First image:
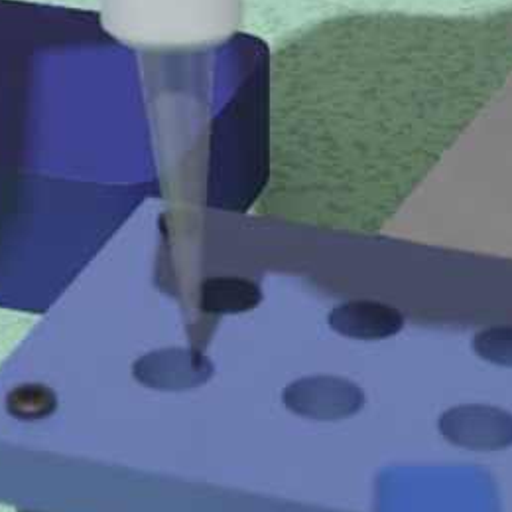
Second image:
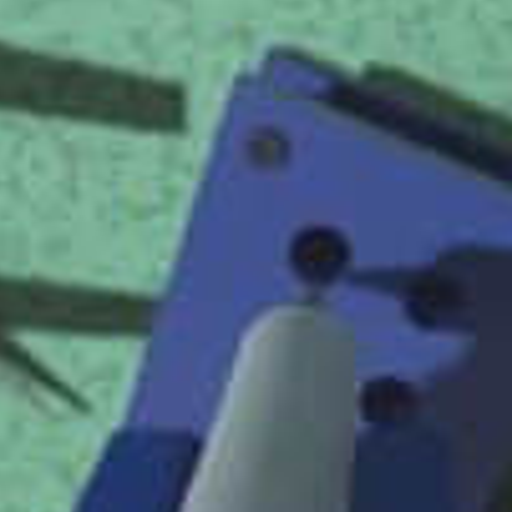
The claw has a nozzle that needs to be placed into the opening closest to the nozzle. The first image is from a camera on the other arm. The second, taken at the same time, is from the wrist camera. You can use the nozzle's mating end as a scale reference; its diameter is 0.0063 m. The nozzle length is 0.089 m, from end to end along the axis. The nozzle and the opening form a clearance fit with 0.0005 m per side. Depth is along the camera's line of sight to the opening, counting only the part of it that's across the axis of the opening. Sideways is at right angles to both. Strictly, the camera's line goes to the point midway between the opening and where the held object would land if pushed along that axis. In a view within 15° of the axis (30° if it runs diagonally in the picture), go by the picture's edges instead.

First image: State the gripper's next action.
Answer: Swing the nozzle's back end 2° to the near side, pivoting on its tip. Move the nozzle 1.8 mm left. Then guide it straight in.
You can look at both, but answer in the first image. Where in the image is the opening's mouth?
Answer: [173, 368]
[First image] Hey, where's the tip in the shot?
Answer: [192, 319]
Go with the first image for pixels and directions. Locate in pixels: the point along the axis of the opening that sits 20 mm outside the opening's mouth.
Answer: [164, 157]
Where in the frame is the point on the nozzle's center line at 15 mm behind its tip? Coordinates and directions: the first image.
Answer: [181, 154]
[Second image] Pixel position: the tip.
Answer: [316, 284]
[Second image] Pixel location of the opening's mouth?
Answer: [320, 256]
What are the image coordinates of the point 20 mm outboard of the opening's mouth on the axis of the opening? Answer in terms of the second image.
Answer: [301, 312]
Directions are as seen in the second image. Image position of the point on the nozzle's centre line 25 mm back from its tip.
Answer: [301, 359]
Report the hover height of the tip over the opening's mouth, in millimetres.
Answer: 5.0
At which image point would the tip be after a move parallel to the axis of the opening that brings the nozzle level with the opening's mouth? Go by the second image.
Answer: [320, 271]
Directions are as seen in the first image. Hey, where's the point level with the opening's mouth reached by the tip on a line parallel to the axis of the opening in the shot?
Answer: [193, 368]
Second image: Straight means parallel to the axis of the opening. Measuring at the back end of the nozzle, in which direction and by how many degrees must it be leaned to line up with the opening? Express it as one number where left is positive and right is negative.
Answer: +2°
